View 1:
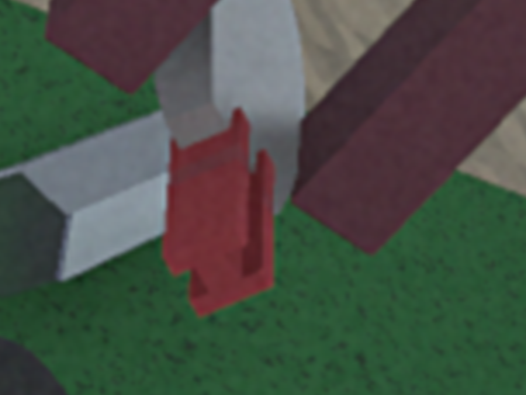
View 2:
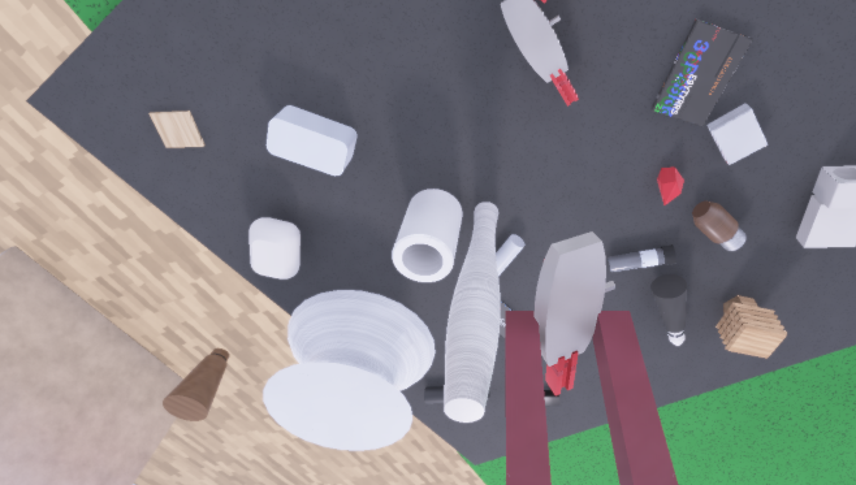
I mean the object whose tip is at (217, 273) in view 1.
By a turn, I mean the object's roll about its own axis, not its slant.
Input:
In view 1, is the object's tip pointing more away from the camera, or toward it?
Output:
Toward
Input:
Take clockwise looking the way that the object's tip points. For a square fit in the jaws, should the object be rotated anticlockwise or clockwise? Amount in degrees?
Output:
Clockwise, 25°
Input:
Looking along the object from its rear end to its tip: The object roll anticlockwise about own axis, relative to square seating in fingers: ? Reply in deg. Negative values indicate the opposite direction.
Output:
25
